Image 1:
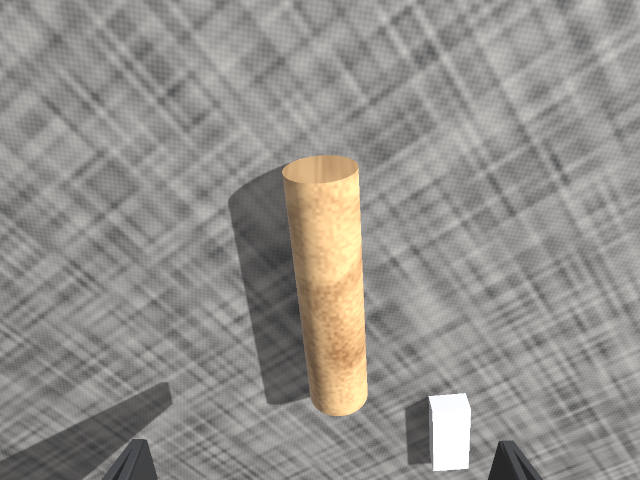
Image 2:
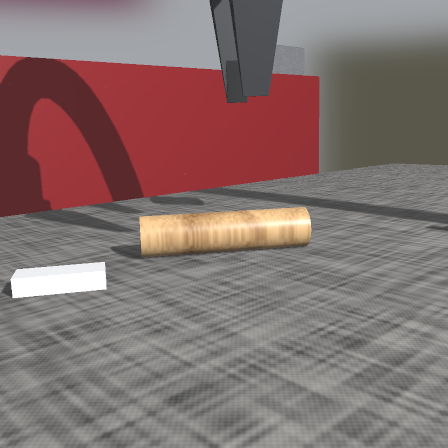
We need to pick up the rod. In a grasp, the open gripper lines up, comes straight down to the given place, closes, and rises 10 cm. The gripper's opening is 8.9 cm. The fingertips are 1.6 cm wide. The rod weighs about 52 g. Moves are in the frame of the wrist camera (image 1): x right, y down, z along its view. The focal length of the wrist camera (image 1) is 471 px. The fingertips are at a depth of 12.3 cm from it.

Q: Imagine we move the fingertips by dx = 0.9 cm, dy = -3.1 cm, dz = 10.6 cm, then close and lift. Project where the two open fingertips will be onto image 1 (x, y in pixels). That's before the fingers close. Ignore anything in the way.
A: (248, 294) and (431, 294)

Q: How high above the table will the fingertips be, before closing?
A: 0.3 cm

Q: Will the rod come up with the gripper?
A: Yes

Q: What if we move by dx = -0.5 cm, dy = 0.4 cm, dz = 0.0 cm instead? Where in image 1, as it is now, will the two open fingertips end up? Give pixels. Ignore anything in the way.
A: (134, 473) and (474, 475)

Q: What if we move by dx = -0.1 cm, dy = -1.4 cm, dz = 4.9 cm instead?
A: (196, 358) and (439, 359)

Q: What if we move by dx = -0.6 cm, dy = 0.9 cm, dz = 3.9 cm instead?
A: (175, 431) and (433, 432)

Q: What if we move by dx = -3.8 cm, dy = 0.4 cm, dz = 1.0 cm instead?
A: (30, 457) and (343, 459)

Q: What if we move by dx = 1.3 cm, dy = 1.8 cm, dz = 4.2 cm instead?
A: (231, 454) and (484, 456)

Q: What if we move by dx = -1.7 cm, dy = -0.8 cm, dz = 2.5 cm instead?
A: (125, 396) and (407, 397)

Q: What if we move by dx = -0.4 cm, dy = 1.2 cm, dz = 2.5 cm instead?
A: (167, 459) and (450, 460)
